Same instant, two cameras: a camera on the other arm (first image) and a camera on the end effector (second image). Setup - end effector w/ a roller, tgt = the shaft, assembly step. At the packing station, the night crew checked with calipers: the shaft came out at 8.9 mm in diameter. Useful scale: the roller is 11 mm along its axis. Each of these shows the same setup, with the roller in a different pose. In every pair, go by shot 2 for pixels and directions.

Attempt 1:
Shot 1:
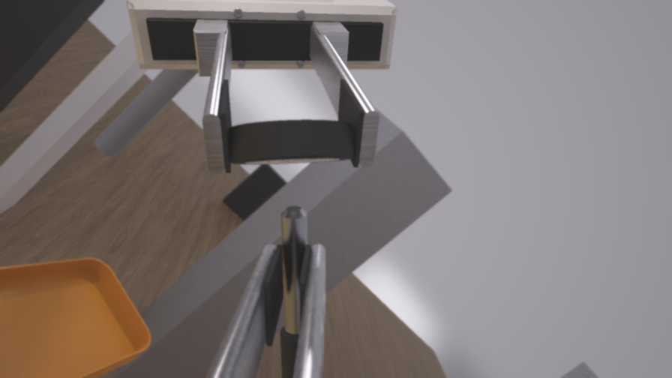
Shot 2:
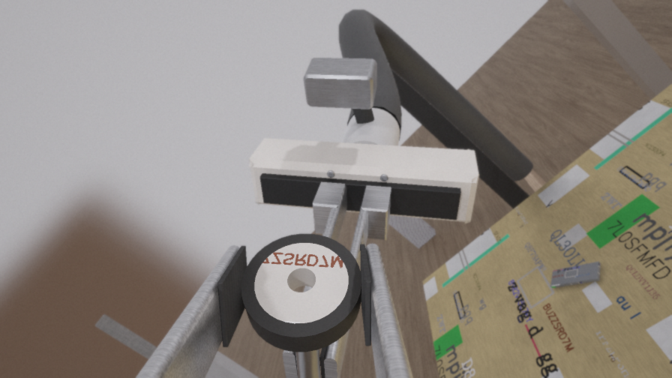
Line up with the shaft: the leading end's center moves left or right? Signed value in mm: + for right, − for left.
0.0
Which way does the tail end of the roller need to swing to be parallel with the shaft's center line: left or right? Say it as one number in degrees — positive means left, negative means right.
-2
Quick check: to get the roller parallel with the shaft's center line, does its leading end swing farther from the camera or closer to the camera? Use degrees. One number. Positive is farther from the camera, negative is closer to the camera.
-18
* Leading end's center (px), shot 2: [304, 297]

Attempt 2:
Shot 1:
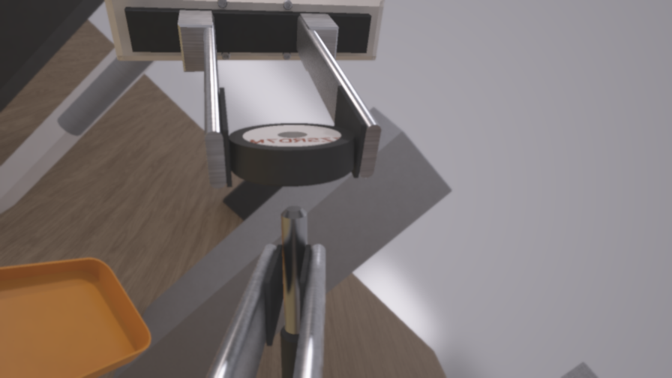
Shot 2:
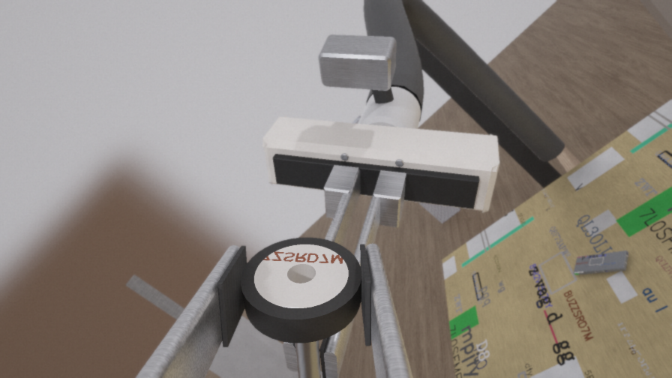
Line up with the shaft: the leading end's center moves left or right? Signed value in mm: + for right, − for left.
0.0
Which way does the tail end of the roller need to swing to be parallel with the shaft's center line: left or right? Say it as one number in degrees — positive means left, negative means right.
0
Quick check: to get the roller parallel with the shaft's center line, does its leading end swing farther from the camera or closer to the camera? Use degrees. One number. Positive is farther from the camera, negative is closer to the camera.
0
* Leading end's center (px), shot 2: [303, 297]

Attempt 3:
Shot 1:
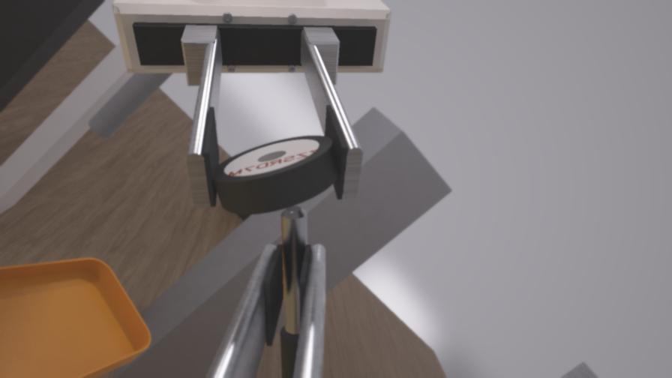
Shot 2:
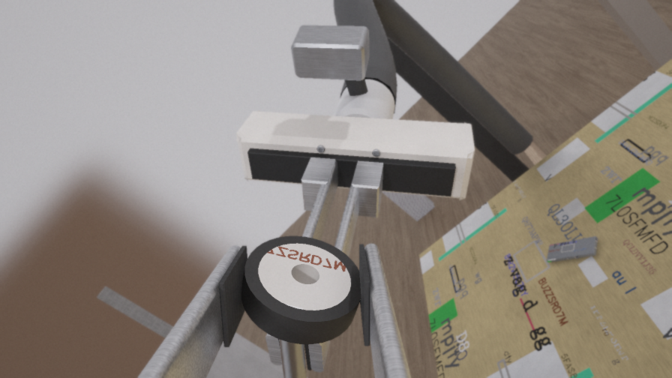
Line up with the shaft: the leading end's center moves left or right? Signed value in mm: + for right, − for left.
-4.2
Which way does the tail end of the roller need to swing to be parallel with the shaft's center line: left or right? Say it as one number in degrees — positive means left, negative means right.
14
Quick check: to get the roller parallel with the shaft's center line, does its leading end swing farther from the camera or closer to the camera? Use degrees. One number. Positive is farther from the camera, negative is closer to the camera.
-3
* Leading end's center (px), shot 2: [299, 297]
